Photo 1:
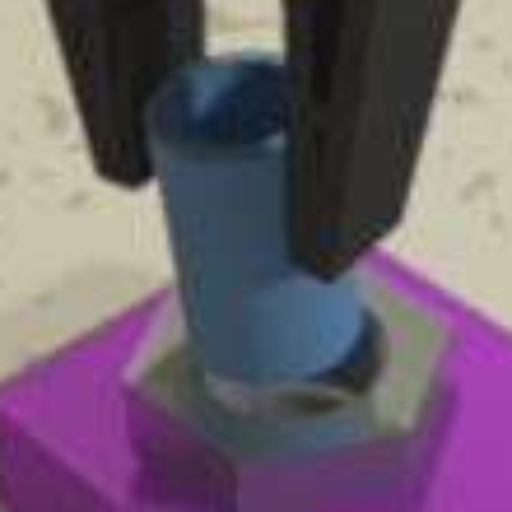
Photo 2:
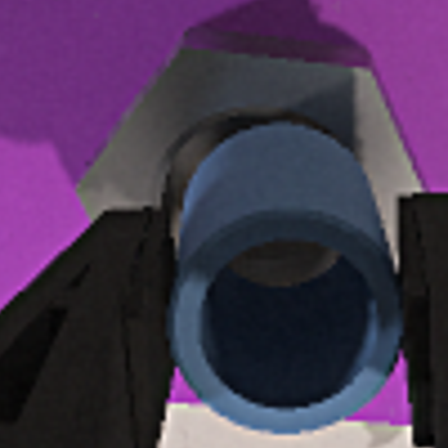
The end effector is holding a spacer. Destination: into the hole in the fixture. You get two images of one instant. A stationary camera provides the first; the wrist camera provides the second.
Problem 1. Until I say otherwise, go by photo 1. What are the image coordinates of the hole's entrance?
(290, 348)
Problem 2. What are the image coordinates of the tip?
(274, 324)
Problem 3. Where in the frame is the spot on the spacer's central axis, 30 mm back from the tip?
(241, 113)
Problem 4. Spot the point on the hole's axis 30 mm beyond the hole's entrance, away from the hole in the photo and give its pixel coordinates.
(287, 133)
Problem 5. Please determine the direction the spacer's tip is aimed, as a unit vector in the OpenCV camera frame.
[0.05, 0.78, 0.62]
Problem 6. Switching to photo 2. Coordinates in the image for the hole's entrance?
(258, 209)
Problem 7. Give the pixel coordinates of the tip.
(280, 217)
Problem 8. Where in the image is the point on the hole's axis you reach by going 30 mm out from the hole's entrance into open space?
(243, 336)
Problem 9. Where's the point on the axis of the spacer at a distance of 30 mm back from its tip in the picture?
(288, 318)
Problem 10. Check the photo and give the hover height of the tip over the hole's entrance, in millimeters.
2 mm
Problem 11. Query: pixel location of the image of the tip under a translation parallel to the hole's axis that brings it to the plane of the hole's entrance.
(280, 209)
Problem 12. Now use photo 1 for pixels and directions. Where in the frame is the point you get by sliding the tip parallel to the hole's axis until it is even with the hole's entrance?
(274, 340)
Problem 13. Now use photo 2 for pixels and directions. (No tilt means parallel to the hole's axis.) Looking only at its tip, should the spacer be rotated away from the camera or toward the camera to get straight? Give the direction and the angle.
Toward the camera, 5°
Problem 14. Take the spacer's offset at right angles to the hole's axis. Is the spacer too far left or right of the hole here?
right
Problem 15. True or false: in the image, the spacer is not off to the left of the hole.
True
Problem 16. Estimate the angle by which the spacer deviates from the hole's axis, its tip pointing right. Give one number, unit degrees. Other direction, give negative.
-2
